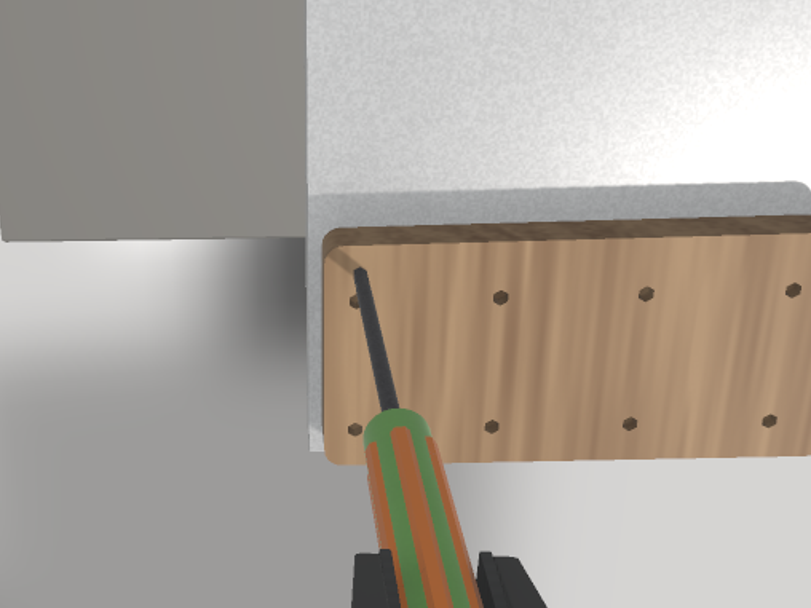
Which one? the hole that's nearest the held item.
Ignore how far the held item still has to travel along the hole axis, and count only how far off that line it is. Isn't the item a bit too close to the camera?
Yes
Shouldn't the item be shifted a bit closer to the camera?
No
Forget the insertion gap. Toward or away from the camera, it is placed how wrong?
Too much toward the camera
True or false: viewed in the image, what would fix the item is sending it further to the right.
False
